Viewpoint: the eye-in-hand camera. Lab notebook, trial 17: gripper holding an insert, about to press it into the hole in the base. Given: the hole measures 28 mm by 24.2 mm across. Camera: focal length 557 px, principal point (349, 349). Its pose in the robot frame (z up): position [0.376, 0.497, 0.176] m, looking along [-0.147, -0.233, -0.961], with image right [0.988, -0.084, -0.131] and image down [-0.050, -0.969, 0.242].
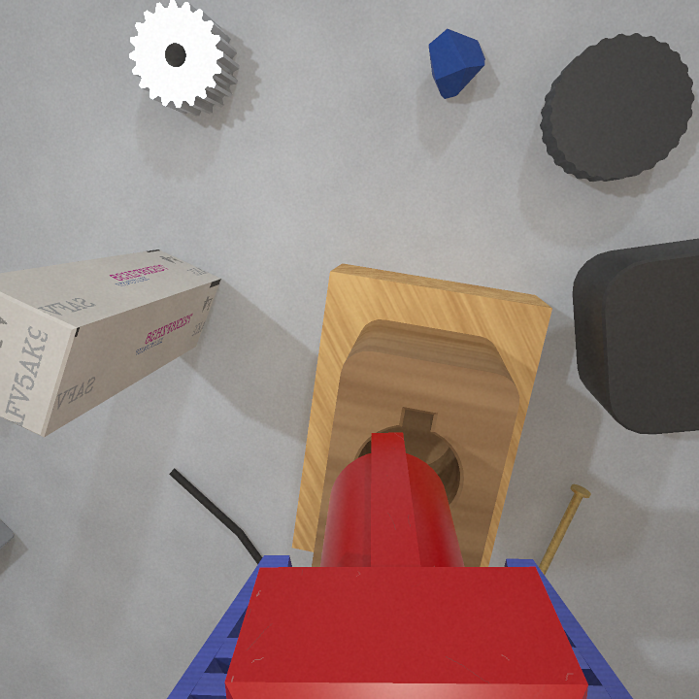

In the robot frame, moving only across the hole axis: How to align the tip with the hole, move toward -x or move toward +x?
+x
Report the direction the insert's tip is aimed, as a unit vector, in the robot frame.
[-0.09, 0.02, -1.00]
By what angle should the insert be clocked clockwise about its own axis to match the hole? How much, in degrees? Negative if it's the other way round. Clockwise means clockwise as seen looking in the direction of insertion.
10
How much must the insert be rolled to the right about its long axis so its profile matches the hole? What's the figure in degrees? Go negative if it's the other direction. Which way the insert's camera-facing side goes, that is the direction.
10
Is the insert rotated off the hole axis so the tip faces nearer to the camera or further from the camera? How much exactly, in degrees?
0°
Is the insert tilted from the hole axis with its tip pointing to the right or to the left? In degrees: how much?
left, 5°
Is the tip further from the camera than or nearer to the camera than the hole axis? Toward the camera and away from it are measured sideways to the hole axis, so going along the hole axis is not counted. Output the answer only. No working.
nearer
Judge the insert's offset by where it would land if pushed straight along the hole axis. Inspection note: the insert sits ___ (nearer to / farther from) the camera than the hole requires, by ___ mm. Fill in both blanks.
Nearer to, 1.2 mm
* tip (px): (388, 504)
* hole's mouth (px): (407, 477)
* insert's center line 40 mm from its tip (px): (396, 661)
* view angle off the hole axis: 27°
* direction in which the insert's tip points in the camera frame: [0.04, -0.26, 0.97]
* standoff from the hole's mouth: 15.5 mm
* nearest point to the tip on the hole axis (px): (404, 512)
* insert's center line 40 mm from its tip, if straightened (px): (369, 656)
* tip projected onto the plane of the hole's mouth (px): (392, 470)
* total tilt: 5°
